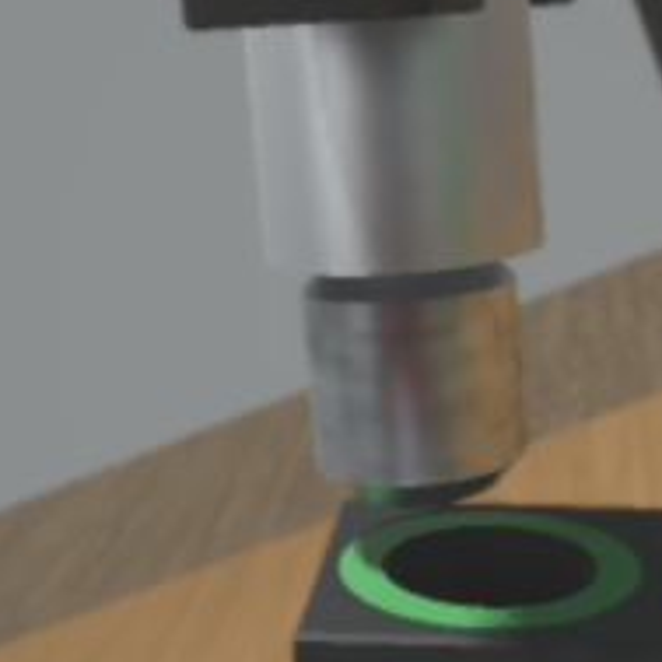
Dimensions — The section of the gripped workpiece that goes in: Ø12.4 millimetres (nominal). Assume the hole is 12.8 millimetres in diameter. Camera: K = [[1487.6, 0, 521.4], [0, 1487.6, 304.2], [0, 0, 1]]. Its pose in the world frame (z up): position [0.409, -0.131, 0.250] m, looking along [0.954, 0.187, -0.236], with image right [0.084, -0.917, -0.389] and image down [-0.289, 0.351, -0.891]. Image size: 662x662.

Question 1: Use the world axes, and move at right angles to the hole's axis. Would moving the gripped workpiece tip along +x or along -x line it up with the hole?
-x

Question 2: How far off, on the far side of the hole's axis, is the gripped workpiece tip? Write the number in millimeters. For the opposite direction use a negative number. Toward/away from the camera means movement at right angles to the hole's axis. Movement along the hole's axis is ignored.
2.0

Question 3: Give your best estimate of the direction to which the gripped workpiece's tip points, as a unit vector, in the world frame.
[-0.09, 0.32, -0.94]

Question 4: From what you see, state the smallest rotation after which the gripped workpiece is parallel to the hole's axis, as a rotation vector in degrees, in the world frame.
[5, 0, -1]

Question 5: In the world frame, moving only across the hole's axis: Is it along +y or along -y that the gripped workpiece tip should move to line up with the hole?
-y

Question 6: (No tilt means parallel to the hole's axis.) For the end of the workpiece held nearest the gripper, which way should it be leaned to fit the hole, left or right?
right

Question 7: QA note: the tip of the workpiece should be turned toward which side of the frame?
Left
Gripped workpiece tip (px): [424, 482]
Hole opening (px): [490, 564]
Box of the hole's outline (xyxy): [381, 525, 599, 609]
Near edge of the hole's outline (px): [492, 609]
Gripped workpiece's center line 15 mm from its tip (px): [404, 232]
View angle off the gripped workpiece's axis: 72°
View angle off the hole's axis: 68°
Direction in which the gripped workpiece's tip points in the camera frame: [0.06, 0.98, 0.20]
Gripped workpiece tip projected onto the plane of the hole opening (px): [423, 551]
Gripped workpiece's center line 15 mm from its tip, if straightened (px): [428, 232]
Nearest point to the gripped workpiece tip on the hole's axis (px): [492, 495]
